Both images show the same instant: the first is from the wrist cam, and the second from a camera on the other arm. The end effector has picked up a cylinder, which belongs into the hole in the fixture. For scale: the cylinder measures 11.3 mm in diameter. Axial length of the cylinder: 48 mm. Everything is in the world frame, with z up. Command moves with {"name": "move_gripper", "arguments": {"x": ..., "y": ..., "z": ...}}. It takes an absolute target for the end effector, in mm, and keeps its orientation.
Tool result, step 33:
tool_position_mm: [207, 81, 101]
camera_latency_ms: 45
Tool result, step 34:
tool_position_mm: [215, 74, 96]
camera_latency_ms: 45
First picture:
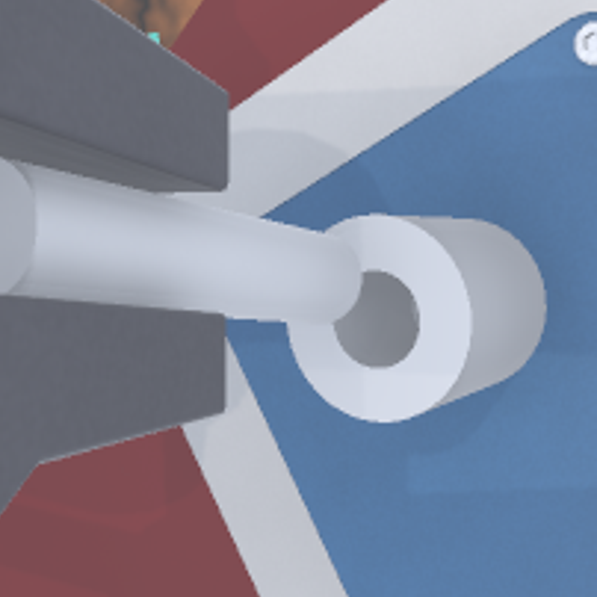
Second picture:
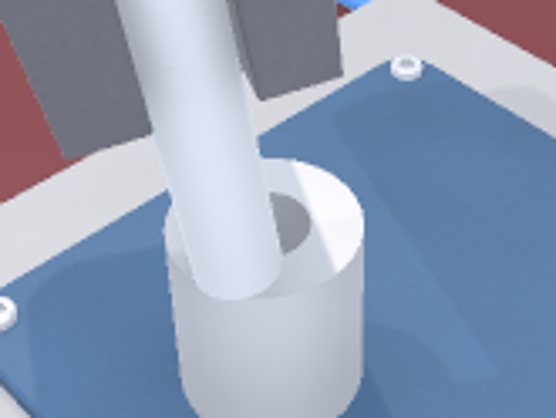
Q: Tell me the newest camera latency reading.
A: 45 ms
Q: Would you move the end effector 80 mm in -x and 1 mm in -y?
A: {"name": "move_gripper", "arguments": {"x": 135, "y": 73, "z": 96}}
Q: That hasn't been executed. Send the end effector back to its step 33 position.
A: {"name": "move_gripper", "arguments": {"x": 207, "y": 81, "z": 101}}
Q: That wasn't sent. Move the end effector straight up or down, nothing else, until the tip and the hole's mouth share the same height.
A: {"name": "move_gripper", "arguments": {"x": 215, "y": 74, "z": 95}}
